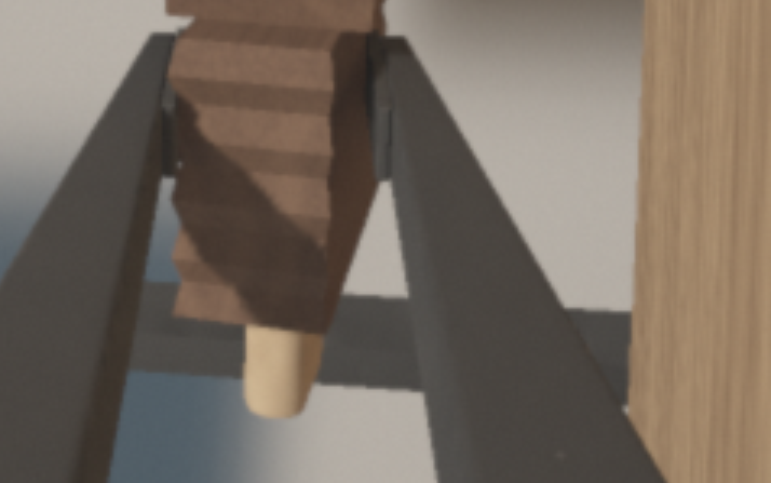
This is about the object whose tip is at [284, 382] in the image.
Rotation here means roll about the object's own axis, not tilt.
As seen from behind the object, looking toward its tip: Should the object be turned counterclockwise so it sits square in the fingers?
Yes
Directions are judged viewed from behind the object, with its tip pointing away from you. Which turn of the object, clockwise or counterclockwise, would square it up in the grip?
Counterclockwise
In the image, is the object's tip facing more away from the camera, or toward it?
Away
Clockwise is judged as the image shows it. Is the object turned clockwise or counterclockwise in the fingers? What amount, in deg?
12° clockwise
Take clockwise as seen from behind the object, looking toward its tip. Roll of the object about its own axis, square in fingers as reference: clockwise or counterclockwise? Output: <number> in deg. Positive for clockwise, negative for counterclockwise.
12
